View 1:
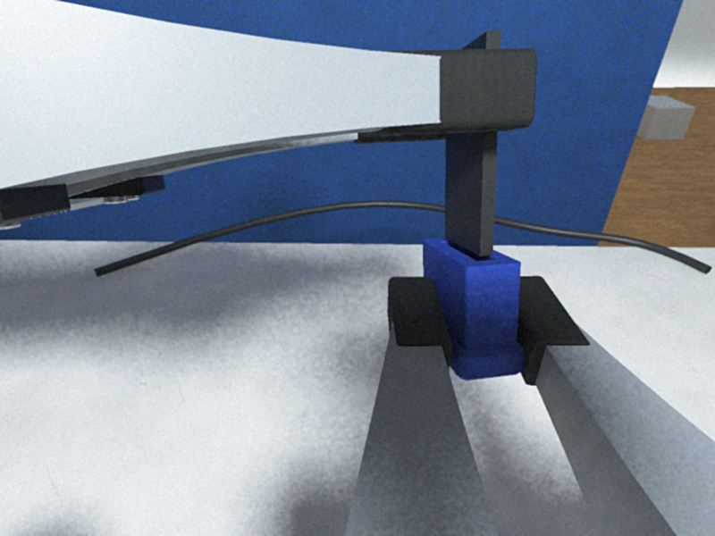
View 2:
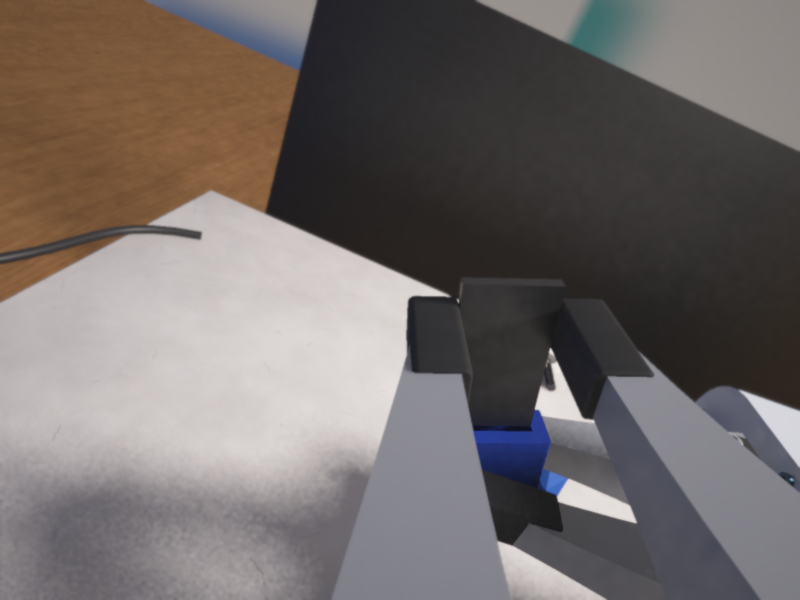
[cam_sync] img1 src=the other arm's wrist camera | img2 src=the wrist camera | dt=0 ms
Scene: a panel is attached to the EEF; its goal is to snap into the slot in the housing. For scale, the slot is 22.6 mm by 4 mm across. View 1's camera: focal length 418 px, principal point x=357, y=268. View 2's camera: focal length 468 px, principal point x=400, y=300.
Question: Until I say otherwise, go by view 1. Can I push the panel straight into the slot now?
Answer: Yes. It's lined up and straight, so push it straight in.
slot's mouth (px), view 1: x=465, y=249
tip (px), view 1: x=466, y=246
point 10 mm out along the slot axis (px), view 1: x=465, y=205
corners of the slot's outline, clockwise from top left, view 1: x=440, y=241, x=455, y=240, x=495, y=259, x=476, y=261
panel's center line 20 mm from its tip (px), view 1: x=468, y=155
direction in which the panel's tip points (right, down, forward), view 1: [0.04, 0.97, 0.25]
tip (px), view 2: x=487, y=422
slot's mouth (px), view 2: x=487, y=425
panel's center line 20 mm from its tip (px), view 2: x=498, y=361
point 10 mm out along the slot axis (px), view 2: x=492, y=396
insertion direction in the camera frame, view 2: [-0.03, 0.84, 0.54]
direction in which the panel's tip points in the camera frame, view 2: [-0.03, 0.85, 0.53]
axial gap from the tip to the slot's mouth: 0.8 mm
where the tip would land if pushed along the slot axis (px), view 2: x=487, y=424
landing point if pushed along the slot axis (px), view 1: x=466, y=249
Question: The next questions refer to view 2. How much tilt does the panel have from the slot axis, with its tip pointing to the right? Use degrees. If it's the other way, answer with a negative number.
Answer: 0
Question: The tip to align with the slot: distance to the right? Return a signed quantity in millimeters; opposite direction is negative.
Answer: -0.1
